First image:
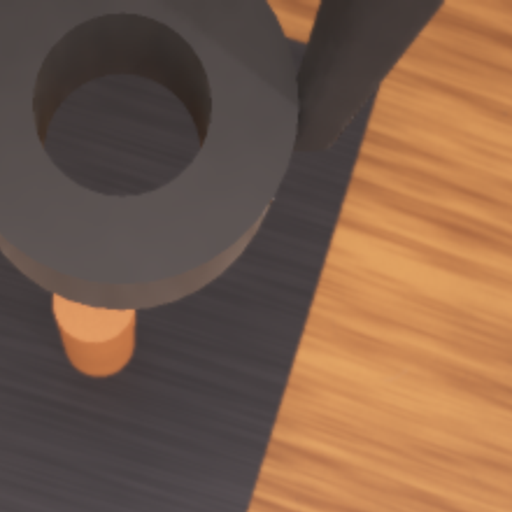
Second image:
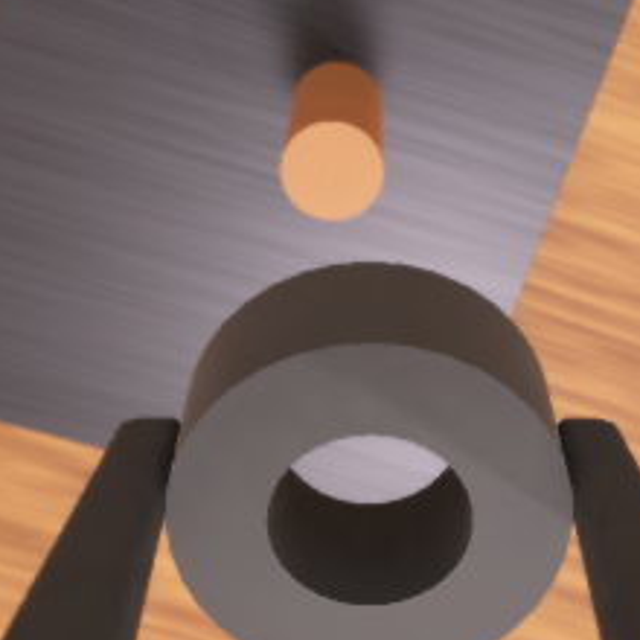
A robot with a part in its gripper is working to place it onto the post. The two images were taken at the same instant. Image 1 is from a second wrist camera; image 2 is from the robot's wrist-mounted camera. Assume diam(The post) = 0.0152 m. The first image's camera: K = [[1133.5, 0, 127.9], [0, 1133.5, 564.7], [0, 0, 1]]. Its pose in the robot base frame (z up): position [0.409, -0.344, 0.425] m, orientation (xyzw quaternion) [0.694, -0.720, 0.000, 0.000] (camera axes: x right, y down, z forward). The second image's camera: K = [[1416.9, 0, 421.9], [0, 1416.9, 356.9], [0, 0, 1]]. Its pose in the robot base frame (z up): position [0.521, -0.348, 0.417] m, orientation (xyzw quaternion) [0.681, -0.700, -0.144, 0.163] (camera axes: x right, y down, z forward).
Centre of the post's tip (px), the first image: (94, 301)
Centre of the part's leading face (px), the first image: (122, 154)
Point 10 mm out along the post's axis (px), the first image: (92, 288)
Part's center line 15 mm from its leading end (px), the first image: (122, 109)
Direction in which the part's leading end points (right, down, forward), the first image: [-0.01, -0.06, 1.00]
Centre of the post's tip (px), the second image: (332, 171)
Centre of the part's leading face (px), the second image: (369, 426)
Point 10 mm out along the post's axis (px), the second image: (330, 193)
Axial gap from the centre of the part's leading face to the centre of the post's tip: 78 mm
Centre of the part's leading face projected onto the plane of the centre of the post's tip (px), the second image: (370, 179)
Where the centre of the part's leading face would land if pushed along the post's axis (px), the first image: (124, 307)

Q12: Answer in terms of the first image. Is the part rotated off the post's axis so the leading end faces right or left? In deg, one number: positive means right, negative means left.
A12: 0

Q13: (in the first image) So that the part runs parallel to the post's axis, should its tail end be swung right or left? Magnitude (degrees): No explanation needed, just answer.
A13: 0°

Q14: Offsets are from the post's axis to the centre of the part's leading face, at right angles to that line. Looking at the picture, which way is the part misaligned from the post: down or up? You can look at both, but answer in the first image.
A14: Down

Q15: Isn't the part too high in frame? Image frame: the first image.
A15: No
